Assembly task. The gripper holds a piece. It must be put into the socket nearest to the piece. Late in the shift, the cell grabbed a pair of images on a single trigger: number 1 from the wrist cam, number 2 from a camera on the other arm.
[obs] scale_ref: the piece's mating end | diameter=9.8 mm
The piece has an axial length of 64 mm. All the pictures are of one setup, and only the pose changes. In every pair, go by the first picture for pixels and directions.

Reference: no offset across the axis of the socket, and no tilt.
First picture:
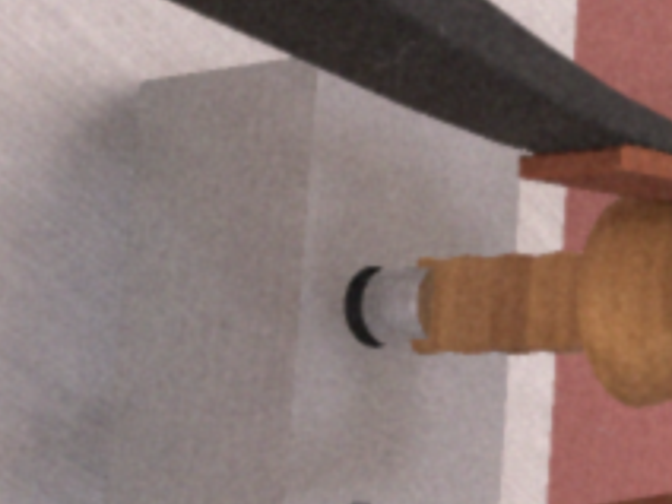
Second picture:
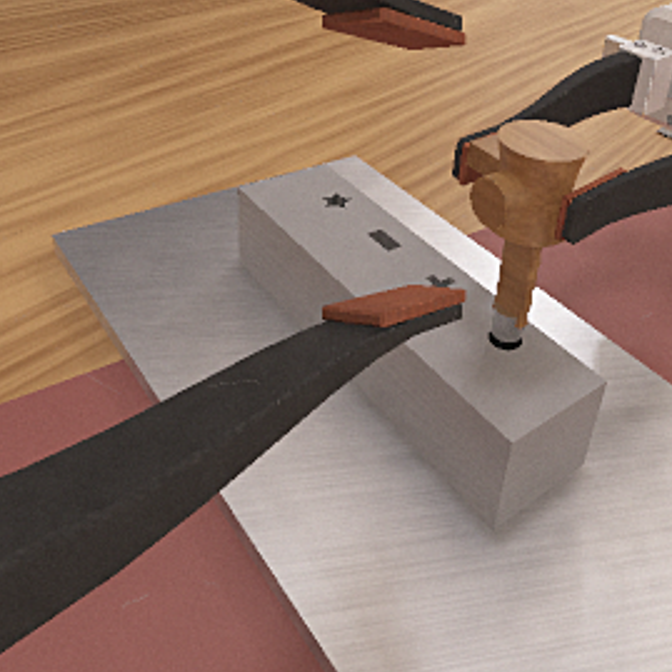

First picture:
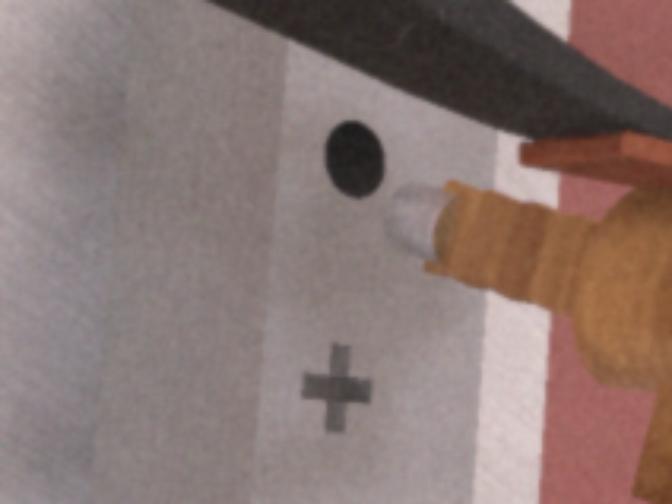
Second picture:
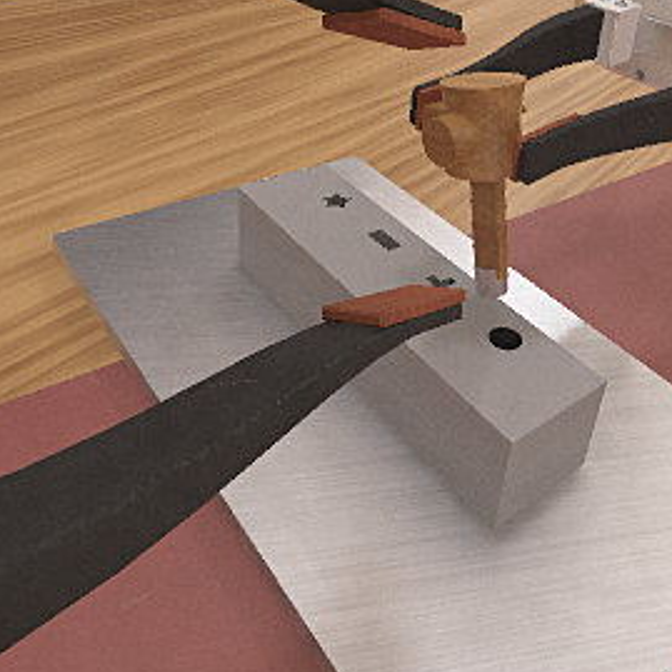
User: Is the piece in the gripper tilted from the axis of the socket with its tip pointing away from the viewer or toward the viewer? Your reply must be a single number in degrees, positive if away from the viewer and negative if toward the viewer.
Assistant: 4
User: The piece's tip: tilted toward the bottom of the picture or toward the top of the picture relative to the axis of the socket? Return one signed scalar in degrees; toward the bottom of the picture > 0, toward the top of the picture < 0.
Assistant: -14
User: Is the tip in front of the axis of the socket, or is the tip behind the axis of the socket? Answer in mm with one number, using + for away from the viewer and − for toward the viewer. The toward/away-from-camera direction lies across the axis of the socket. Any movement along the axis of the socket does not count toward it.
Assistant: -2.5
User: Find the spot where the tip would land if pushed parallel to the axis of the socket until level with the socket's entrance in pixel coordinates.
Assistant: [349, 223]
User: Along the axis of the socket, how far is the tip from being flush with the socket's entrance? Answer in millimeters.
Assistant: 11.9 mm

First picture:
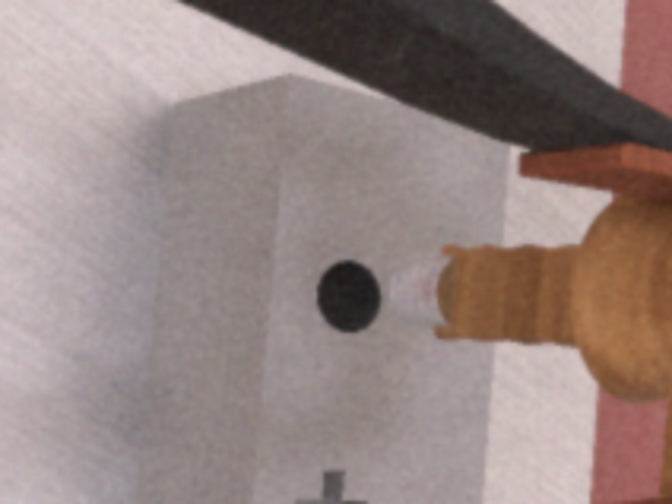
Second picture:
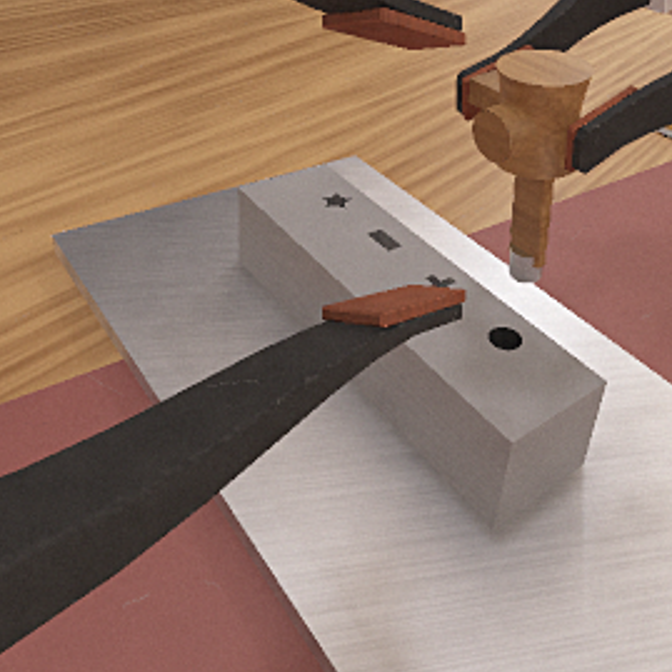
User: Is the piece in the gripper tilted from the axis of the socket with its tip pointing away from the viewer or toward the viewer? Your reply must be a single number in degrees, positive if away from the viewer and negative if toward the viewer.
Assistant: -5
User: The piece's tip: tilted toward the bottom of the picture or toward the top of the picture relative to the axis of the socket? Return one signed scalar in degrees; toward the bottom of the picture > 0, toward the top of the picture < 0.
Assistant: -3
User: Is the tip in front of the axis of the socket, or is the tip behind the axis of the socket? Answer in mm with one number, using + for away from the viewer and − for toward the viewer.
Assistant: -3.8
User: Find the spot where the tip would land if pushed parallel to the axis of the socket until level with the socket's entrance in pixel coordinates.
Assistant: [325, 296]
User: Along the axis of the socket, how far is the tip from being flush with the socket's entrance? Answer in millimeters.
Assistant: 22.1 mm

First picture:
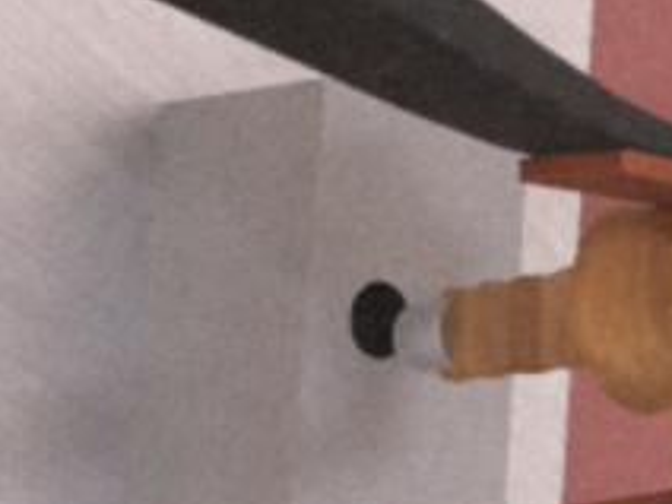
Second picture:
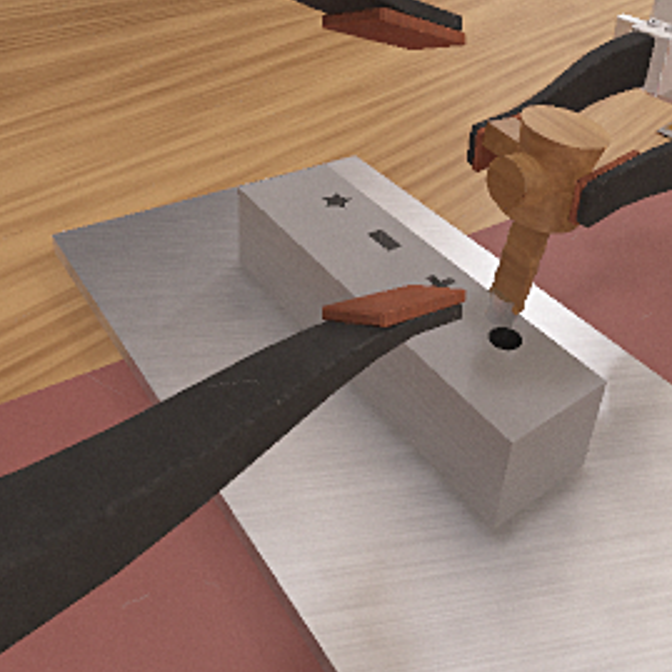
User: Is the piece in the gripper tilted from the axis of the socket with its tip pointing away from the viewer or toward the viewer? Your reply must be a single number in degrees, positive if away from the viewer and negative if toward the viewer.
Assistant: 5
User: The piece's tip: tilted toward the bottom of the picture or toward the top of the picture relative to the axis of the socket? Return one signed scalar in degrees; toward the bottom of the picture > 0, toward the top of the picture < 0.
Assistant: 5
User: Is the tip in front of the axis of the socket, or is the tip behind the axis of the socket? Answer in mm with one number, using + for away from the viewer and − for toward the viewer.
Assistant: 0.8
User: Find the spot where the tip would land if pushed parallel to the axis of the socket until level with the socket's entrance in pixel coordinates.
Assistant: [385, 339]
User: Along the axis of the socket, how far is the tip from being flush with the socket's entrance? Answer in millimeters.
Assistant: 6.9 mm

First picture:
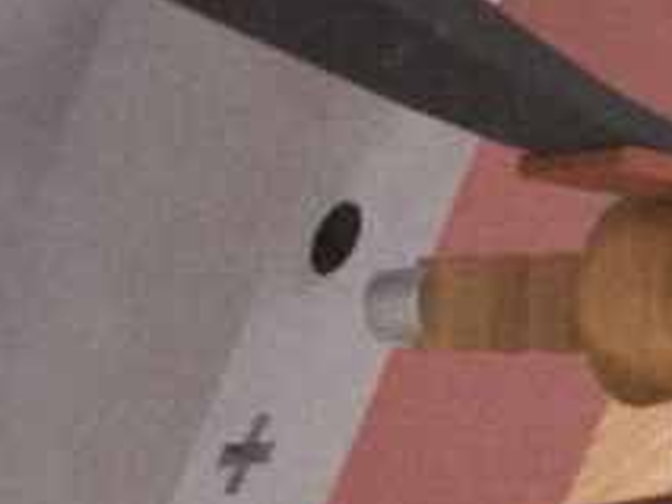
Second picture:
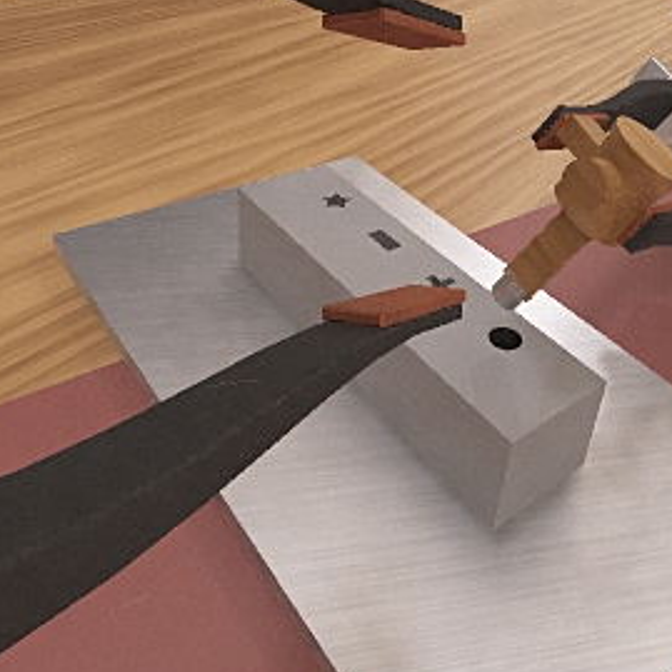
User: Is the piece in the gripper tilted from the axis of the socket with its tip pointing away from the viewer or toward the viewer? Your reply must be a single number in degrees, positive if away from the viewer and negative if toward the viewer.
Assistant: 22
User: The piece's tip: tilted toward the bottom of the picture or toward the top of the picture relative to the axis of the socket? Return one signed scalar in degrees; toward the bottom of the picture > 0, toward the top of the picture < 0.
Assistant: 19
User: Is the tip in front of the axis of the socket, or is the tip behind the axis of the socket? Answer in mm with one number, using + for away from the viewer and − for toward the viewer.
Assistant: -1.1
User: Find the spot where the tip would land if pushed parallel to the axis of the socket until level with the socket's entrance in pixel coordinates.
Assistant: [315, 271]
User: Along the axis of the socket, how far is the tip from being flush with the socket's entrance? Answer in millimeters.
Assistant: 11.4 mm
